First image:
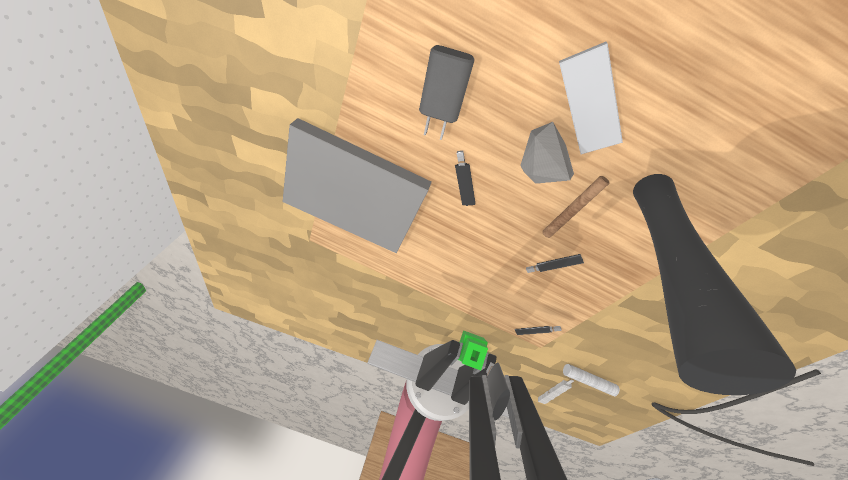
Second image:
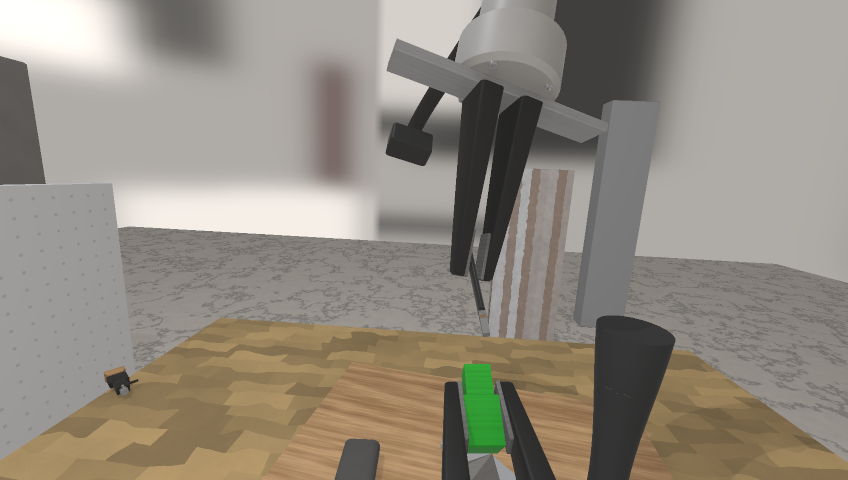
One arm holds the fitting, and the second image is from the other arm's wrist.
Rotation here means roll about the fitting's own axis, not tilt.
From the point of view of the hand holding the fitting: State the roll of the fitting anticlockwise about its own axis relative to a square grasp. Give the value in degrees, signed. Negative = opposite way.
-28

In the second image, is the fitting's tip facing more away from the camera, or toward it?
Toward
